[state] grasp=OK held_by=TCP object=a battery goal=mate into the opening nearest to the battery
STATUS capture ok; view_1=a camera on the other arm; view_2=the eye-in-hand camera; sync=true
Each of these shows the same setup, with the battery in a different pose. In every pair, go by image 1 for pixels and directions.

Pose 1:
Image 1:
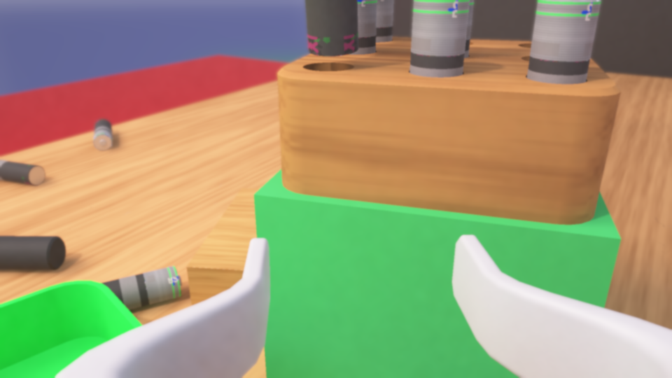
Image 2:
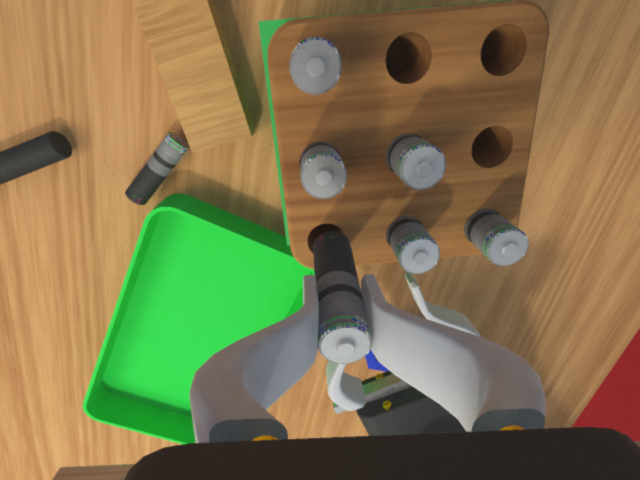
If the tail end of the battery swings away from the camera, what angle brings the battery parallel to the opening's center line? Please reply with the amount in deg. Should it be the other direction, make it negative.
5
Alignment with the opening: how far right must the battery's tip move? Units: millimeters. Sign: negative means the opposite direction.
-1.4
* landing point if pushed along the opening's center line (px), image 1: (333, 67)
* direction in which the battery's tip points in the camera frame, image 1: [0.04, 0.88, 0.47]
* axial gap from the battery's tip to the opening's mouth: 4.6 mm

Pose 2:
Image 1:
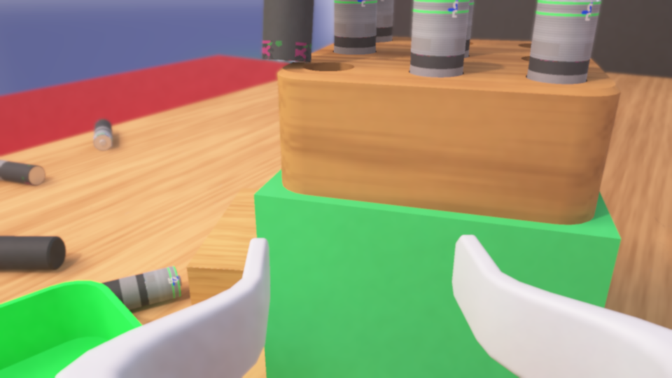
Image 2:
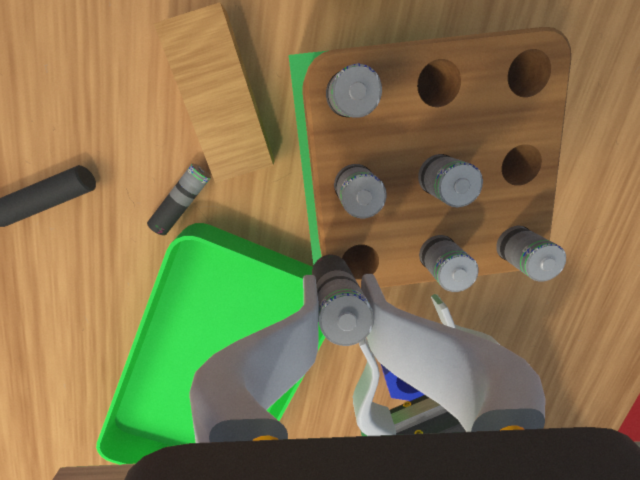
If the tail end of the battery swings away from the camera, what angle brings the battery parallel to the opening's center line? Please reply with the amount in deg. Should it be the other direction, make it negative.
-10
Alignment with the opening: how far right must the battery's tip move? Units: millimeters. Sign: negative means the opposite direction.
12.2
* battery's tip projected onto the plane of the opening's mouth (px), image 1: (286, 65)
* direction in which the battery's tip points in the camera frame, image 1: [-0.06, 0.97, 0.23]
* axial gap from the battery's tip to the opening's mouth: 1.3 mm

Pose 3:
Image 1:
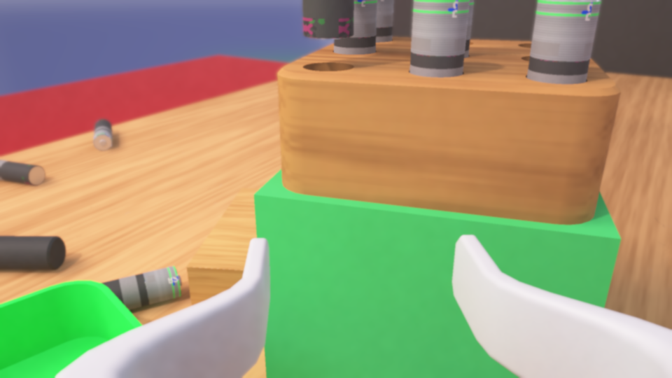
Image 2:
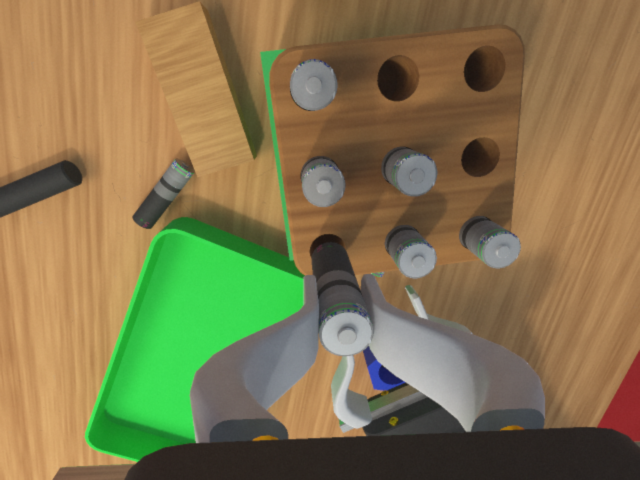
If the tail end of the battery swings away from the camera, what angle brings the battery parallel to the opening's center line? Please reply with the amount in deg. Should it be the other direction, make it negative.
0
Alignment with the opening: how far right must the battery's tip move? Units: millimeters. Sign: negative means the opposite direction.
0.0
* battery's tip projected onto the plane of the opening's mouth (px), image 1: (328, 66)
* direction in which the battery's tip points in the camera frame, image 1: [0.00, 0.92, 0.39]
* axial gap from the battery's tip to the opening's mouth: 8.5 mm

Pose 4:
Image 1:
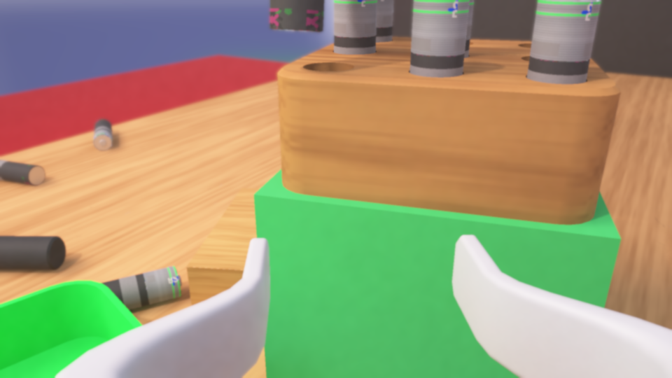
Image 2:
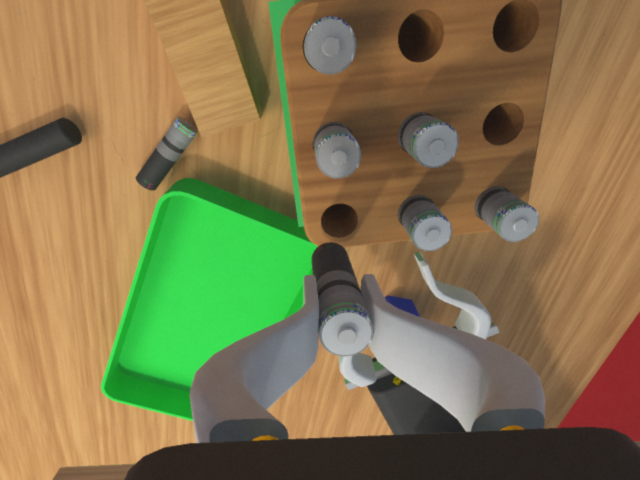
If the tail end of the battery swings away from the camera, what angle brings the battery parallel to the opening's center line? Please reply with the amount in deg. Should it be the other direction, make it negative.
-6
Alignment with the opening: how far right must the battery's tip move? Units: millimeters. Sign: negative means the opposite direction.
8.7
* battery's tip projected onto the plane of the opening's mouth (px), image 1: (297, 72)
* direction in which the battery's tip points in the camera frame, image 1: [-0.05, 0.96, 0.29]
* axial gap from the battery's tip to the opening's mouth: 10.9 mm

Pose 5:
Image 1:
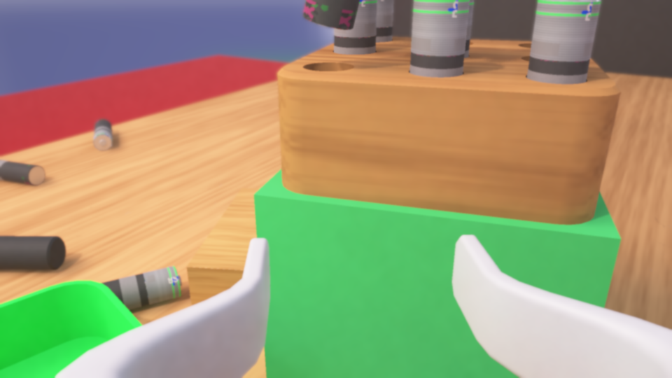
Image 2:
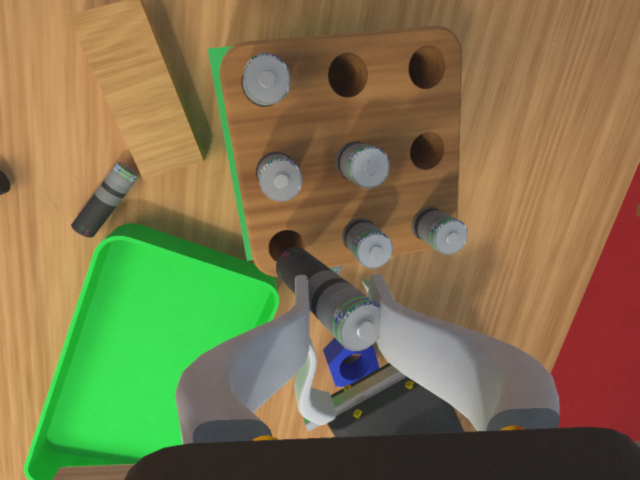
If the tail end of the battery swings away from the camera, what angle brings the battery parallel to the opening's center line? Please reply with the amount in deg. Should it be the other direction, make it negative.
4
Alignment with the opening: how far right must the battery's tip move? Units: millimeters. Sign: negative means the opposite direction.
0.2
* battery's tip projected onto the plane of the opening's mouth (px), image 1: (328, 68)
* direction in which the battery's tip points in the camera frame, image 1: [-0.23, 0.87, 0.44]
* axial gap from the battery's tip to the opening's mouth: 12.4 mm

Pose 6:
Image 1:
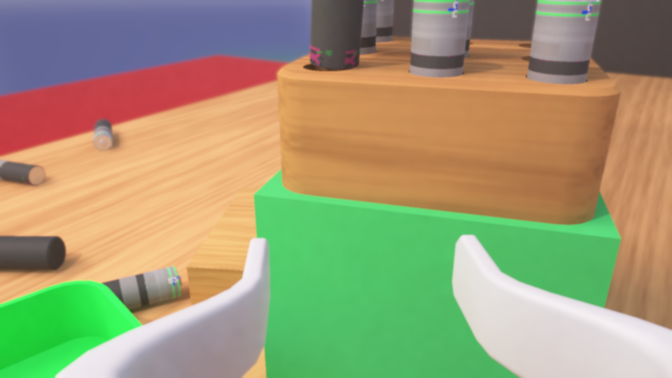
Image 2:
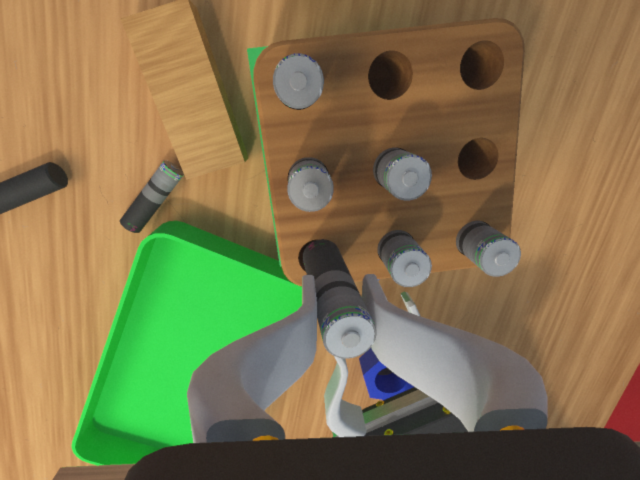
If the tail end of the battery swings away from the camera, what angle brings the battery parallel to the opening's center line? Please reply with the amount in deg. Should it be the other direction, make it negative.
5
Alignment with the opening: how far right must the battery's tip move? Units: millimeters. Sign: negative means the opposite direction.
-1.7
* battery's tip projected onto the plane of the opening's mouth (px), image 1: (334, 66)
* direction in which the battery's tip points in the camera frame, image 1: [-0.06, 0.88, 0.47]
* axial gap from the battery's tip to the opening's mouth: 0.8 mm
